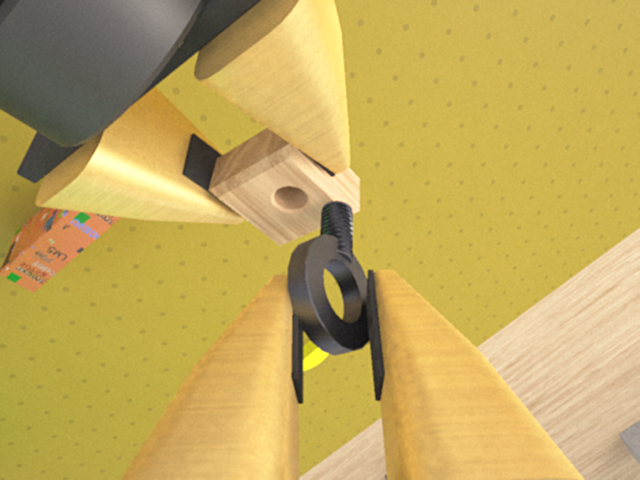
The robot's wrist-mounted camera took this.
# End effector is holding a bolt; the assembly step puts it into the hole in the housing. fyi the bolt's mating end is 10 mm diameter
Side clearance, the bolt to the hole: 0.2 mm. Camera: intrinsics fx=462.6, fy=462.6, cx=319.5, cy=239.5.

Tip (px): (337, 210)
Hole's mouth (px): (290, 200)
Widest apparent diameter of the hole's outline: 34 px
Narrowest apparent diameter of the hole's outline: 23 px
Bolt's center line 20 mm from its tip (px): (335, 263)
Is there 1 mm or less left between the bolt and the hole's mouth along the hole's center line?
Yes
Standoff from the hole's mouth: 0.4 mm
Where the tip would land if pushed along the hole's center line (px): (337, 209)
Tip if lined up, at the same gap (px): (290, 200)
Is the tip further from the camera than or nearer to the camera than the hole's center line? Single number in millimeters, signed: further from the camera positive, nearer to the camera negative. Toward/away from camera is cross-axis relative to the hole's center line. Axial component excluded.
2.8
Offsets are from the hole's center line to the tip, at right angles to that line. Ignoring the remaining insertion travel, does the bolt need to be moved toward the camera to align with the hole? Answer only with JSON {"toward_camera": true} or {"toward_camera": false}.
{"toward_camera": true}
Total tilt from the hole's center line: 0°
